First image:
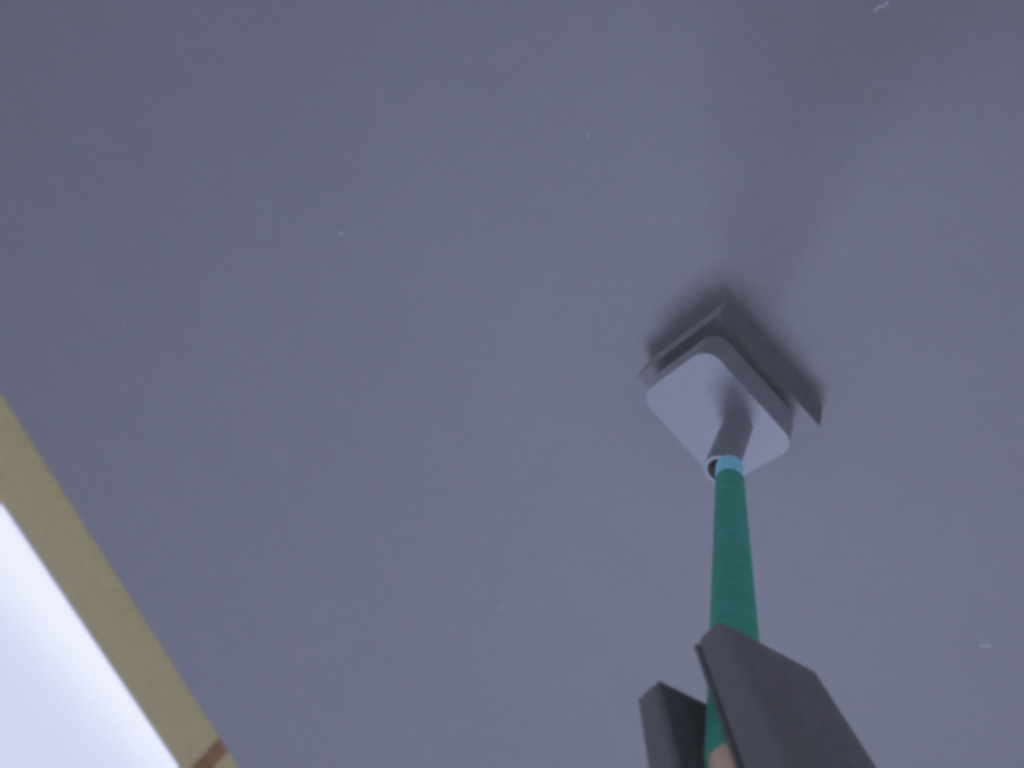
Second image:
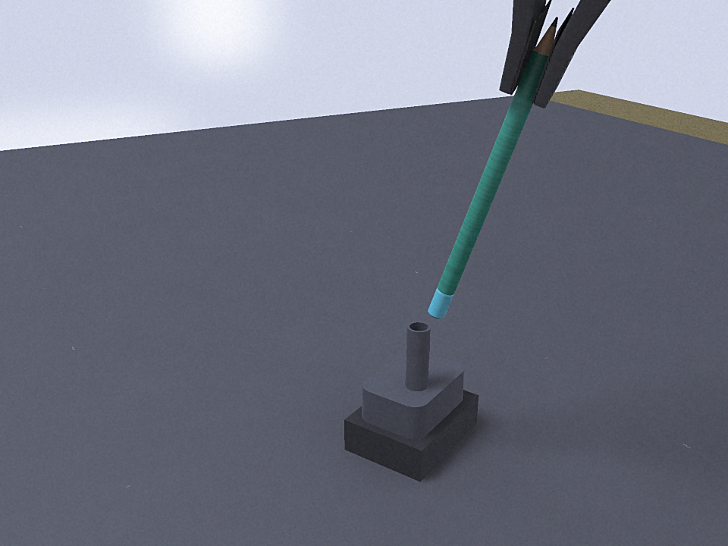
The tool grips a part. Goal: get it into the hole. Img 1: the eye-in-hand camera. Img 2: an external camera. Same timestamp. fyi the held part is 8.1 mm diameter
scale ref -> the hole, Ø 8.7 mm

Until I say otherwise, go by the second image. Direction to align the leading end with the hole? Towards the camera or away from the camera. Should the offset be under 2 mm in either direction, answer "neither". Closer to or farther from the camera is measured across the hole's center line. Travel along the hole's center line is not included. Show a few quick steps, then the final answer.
The second image: leading end at x=435, y=314, hole at x=418, y=326
The first image: leading end at x=729, y=466, hole at x=720, y=470
Let g be the gap along the axis, d the offset away from the second image's camera, and s the offset to the right in the second image
s ≈ 7.5 mm
In the second image it looks 5.7 mm out along the axis: 0.89 g + 0.46 d - 0.01 s = 5.7
In the first image it looks 2.0 mm across the axis (right is positive): -1.0 d + 0.08 s = 2.0
Solving: g = 7.2 mm, d = -1.4 mm
Answer: neither
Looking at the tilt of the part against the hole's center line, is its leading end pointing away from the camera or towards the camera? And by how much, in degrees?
away, 5 deg
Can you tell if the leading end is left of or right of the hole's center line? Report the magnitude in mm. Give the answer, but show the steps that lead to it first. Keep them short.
Leading end at x=435, y=314, hole at x=418, y=326
Gap along the axis ≈ 7.2 mm
Pushed straight in, it lands at x=435, y=328
Its miss has a component of 16.3 px right
Scale that way ≈ 2.17 px/mm
Offset = 16.3 / 2.17 = 7.5 mm
Answer: right, 7.5 mm
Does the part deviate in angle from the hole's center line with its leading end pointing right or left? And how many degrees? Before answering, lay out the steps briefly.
Leading end at x=435, y=314
50 mm back along its center line: x=474, y=220
If it were straight, that would be at x=440, y=211
The difference has a component of 33.8 px right
At about 2.34 px/mm, that's 33.8 / 2.34 = 14.4 mm
Its tail end leans asin(14.4 / 50) = 17° that way, so its leading end points left
Answer: left, 17 deg
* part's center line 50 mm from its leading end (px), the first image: x=731, y=531
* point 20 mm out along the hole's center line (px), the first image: x=707, y=504
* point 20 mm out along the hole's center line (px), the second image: x=420, y=287
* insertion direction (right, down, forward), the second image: [-0.01, 0.92, 0.40]
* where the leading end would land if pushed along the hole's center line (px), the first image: x=733, y=455
